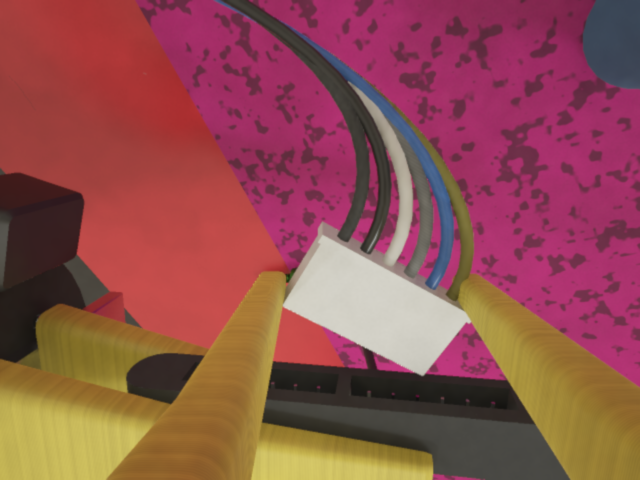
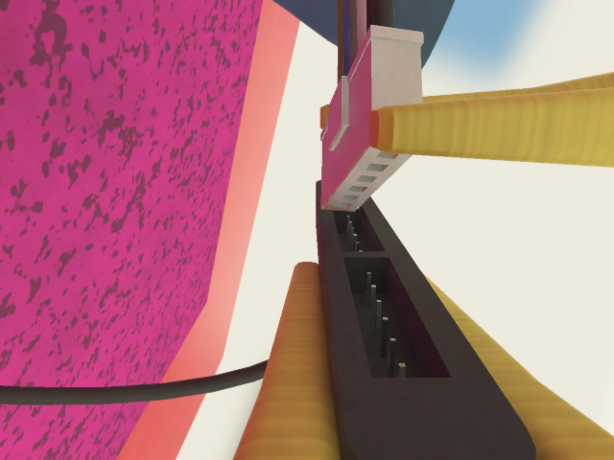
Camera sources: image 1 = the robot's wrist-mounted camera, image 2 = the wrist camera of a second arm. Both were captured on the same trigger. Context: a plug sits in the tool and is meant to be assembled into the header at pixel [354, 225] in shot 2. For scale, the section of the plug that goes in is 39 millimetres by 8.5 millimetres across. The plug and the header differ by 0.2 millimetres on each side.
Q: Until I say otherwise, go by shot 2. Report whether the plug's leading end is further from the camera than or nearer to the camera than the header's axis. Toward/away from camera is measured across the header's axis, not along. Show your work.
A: Shot 2: leading end at (361, 184), header at (354, 225)
Shot 1: leading end at (353, 332), header at (430, 391)
Let g be the gap along the axis, d the offset away from shot 2's camera, and s the offset to the right in shot 2
s ≈ 1.4 mm
In shot 2 it looks 8.2 mm out along the axis: 0.96 g + 0.27 d = 8.2
In shot 1 it looks -19.4 mm across the axis (right is positive): 1.0 d + 0.02 s = -19.4
Solving: g = 14.0 mm, d = -19.4 mm
=> Nearer
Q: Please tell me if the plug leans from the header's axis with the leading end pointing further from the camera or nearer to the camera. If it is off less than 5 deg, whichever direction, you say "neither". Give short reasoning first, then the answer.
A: If it were straight, the plug would be seen about 80° from end-on
It's seen about 110° from end-on
Its tail end leans 110 - 80 = 30° further from the camera, so its leading end points nearer to the camera
=> Nearer
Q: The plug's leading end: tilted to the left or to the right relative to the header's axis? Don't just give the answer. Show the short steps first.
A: Leading end at (361, 184)
10 mm back along its center line: (361, 137)
If it were straight, that would be at (363, 132)
The difference has a component of 1.8 px to the left
At about 5.12 px/mm, that's 1.8 / 5.12 = 0.4 mm
Its tail end leans asin(0.4 / 10) = 2° that way, so its leading end points to the right
=> Right
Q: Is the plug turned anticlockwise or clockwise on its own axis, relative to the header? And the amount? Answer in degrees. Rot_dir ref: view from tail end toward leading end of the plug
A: Anticlockwise, 9 deg
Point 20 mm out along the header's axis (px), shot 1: (436, 317)
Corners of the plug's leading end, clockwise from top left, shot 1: (284, 289), (415, 355), (422, 376), (281, 306)
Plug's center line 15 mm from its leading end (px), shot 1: (386, 285)
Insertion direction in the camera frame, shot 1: [-0.01, 0.96, 0.26]
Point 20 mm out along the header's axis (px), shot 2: (356, 144)
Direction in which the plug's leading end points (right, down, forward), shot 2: [-0.02, 0.97, -0.23]
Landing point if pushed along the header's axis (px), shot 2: (359, 251)
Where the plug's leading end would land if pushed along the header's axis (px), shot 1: (351, 383)
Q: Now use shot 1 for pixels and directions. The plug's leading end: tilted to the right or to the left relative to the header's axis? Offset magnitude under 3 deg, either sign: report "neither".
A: Left
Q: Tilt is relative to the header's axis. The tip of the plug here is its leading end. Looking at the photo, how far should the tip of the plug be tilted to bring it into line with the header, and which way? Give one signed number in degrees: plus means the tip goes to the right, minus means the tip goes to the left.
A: 30°
